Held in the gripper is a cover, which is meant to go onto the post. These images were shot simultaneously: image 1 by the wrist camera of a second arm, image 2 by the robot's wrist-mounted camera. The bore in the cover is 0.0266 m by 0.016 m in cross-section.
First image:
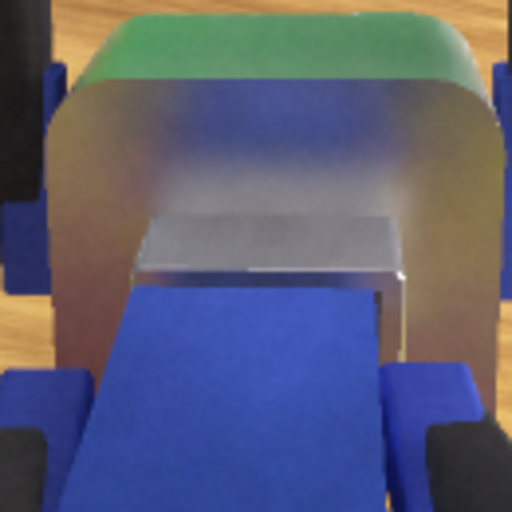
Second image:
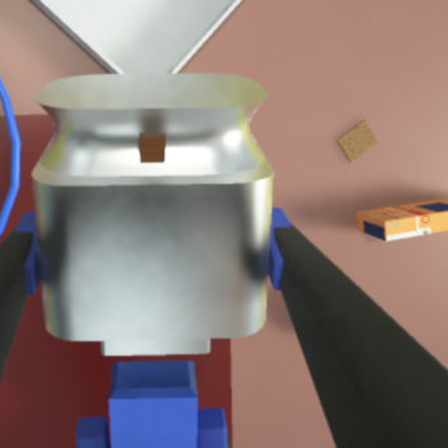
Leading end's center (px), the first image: [267, 353]
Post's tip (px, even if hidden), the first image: [254, 346]
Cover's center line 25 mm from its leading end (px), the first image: [275, 277]
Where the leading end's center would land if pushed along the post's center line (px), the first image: [262, 393]
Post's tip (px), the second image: [153, 374]
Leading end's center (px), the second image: [155, 332]
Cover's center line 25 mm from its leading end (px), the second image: [154, 260]
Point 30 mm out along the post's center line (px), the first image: [266, 252]
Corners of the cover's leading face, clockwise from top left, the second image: [106, 312], [203, 310], [210, 354], [100, 356]
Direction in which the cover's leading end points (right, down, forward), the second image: [0.01, 0.95, 0.32]
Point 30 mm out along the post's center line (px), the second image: [151, 288]
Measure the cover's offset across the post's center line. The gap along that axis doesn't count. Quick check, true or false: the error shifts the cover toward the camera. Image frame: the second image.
False
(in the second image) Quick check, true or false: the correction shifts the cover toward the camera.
True
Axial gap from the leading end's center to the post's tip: 1.1 cm
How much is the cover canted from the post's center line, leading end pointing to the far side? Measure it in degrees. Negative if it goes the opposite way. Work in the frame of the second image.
0
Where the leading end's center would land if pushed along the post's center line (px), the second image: [155, 361]
